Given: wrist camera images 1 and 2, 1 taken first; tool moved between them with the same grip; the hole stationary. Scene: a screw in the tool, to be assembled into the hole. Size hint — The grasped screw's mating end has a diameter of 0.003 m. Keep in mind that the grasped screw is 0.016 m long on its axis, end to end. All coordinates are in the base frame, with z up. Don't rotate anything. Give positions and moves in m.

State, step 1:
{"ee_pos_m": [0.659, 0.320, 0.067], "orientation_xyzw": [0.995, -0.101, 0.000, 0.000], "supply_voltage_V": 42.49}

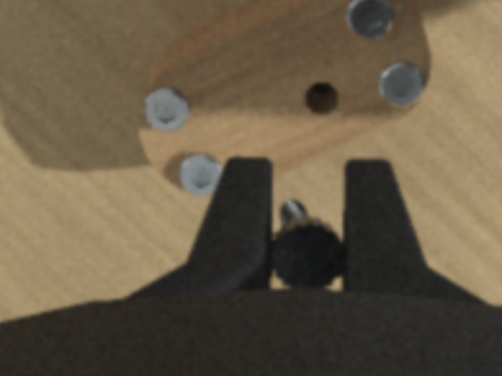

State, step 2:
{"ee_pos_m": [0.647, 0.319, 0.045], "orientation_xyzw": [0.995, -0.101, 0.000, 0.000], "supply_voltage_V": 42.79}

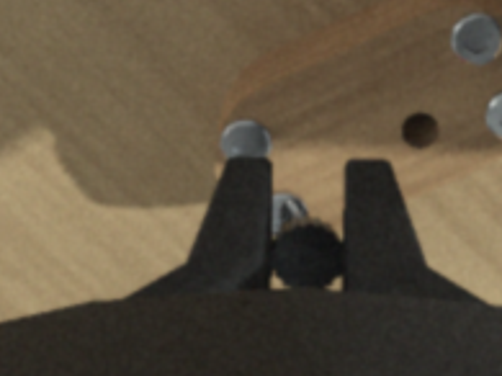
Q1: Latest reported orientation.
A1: [0.995, -0.101, 0.000, 0.000]
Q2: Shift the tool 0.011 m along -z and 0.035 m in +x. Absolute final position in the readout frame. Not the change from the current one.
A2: [0.682, 0.319, 0.034]
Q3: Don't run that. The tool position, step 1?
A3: [0.659, 0.320, 0.067]
